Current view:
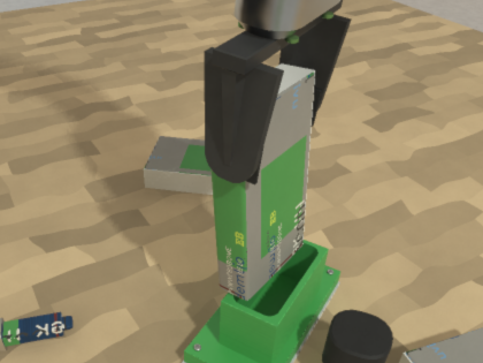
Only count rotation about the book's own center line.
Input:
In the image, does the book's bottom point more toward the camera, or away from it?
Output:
Away
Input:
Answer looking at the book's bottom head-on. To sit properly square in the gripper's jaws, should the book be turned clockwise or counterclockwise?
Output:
Clockwise
